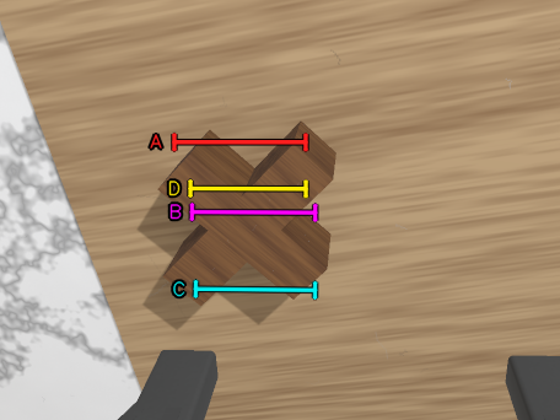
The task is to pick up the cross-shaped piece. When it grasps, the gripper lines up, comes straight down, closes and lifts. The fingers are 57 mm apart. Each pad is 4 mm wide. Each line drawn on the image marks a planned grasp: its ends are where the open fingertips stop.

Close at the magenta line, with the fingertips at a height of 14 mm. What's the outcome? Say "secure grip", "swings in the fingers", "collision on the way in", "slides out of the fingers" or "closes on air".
secure grip
